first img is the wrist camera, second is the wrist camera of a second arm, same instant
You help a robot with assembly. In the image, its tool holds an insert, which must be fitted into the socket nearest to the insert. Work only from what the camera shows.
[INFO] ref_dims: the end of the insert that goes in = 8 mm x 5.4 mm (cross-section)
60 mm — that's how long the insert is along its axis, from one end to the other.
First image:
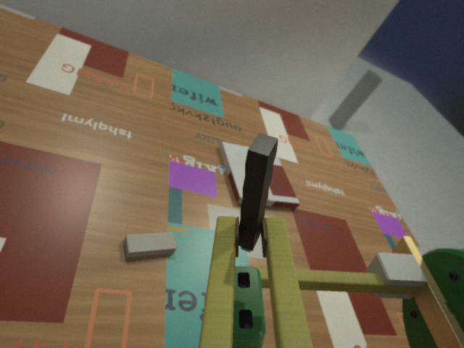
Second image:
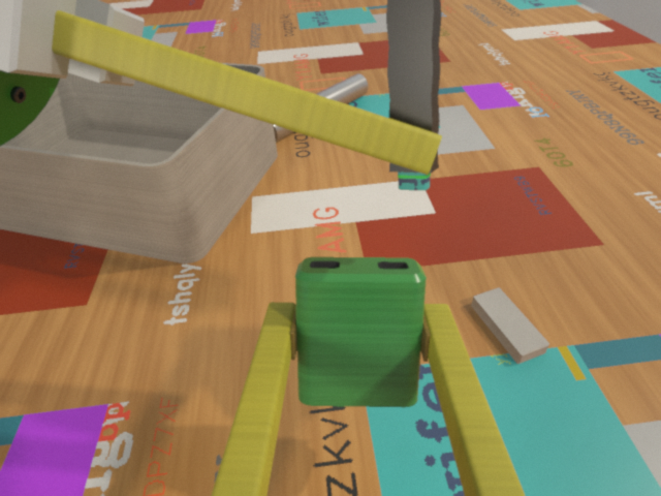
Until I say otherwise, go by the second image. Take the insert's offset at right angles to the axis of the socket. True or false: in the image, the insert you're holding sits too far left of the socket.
False
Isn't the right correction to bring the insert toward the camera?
No
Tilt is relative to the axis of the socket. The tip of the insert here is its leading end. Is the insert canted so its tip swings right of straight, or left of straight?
Right
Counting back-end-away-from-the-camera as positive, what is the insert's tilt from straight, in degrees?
-2 degrees
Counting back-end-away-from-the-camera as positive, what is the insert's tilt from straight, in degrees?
-2 degrees
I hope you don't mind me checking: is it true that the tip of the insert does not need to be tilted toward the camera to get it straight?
No
